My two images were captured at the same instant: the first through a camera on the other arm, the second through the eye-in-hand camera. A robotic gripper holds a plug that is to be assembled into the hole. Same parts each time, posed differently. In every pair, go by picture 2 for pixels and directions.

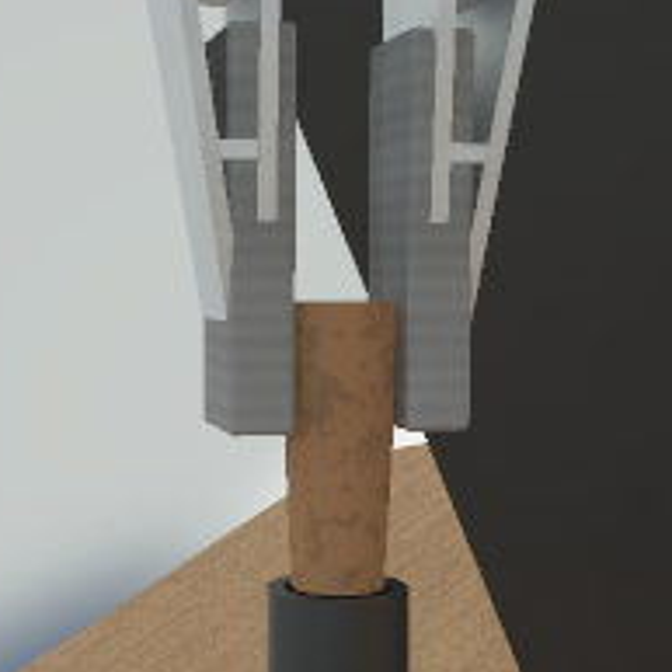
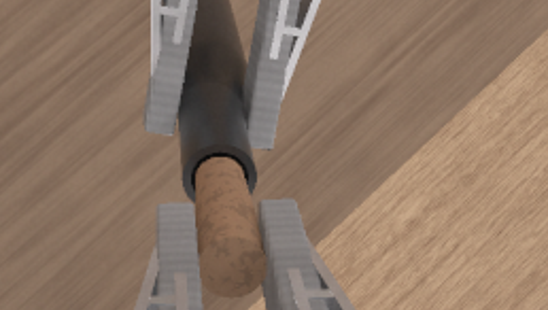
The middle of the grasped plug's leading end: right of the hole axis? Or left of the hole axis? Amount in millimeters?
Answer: 0.0 mm
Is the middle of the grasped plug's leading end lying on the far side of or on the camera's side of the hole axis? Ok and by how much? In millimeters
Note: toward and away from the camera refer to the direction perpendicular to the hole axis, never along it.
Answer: 0.0 mm
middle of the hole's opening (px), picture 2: [219, 178]
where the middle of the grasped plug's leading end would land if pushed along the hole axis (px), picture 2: [219, 178]

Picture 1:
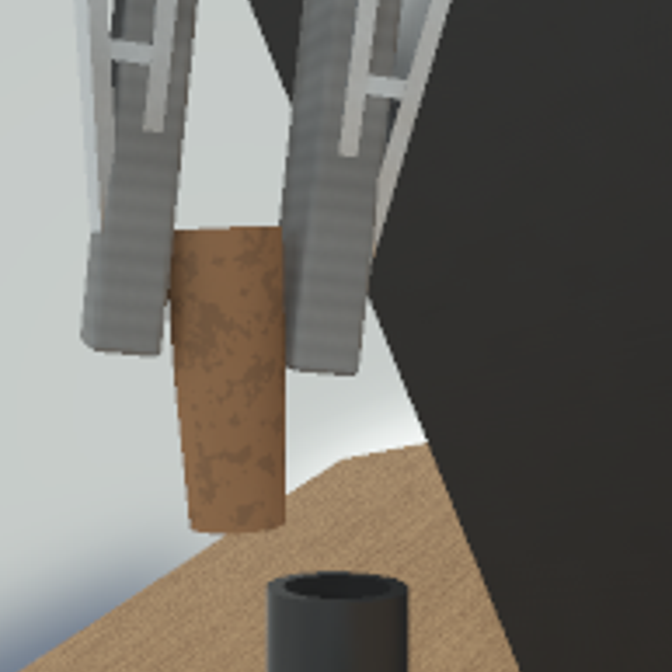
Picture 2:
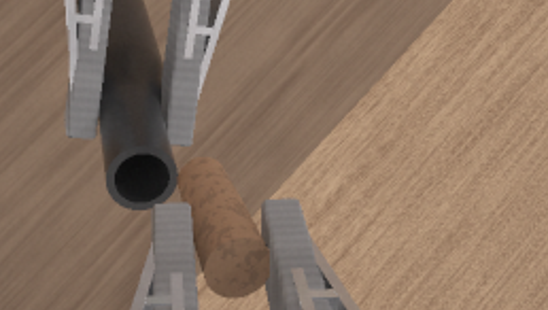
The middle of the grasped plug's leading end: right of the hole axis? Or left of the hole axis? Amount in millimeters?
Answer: right, 12.4 mm
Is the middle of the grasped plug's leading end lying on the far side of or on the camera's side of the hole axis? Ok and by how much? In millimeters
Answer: camera's side, 1.0 mm
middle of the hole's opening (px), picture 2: [142, 178]
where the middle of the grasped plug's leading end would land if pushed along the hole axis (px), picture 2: [195, 160]

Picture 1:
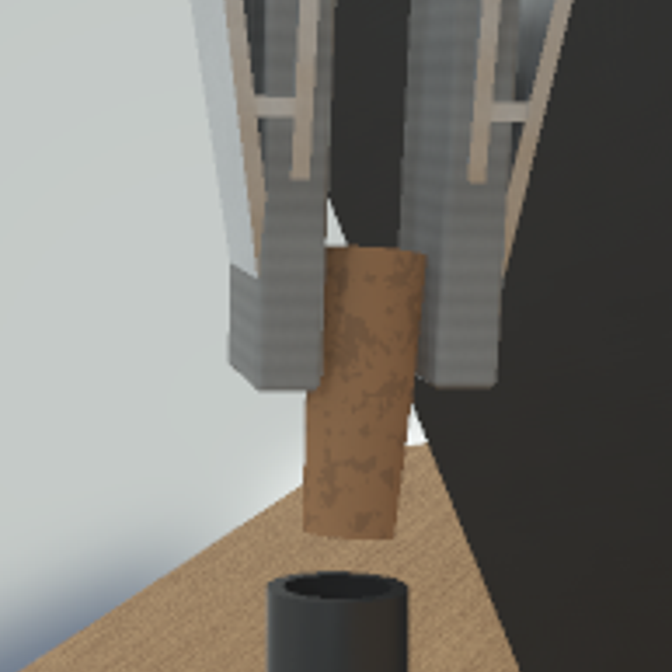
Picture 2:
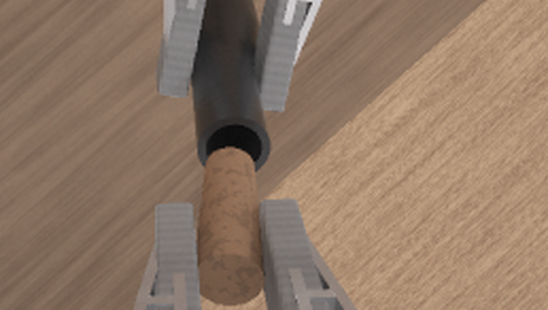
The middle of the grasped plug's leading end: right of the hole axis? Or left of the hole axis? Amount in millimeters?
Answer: left, 1.4 mm
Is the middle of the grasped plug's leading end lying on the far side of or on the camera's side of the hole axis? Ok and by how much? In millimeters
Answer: far side, 0.6 mm
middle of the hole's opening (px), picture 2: [233, 148]
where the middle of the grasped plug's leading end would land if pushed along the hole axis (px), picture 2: [227, 151]
